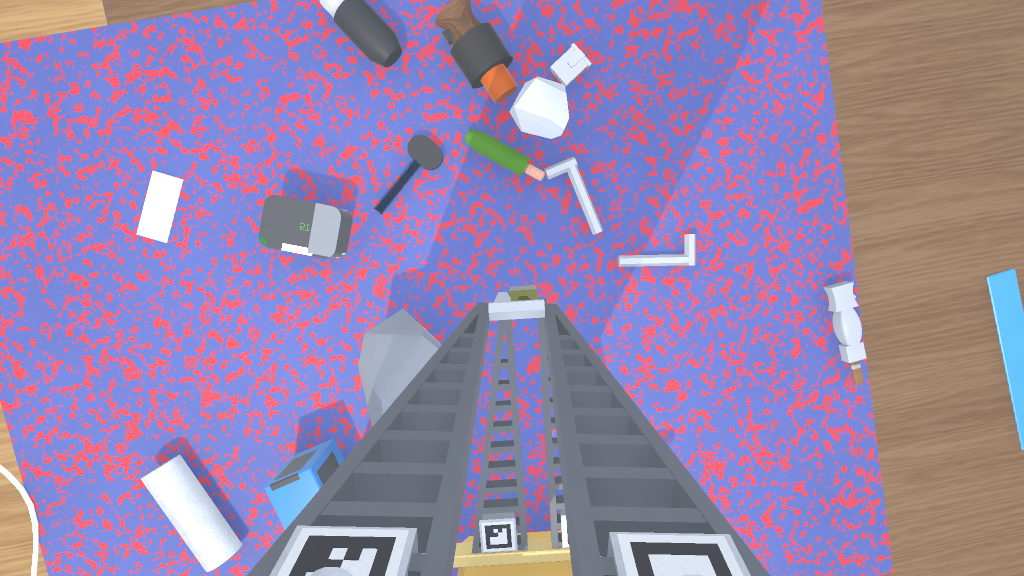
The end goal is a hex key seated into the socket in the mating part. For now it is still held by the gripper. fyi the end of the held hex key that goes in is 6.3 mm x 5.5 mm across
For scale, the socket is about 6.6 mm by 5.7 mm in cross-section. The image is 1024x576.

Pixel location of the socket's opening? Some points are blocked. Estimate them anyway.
(523, 303)
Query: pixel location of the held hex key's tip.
(502, 298)
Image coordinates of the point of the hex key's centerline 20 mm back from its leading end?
(501, 304)
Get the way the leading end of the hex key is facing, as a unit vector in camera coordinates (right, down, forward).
[0.01, -0.08, 1.00]
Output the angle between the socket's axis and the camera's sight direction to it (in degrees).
5.9
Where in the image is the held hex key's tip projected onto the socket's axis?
(524, 304)
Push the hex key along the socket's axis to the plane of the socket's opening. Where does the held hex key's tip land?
(503, 297)
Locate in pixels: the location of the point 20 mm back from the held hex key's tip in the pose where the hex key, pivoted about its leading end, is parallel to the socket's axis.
(501, 304)
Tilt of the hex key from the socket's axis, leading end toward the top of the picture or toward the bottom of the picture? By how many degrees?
0.0°
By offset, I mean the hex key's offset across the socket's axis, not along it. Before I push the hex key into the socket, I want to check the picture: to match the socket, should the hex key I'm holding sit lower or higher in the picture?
lower
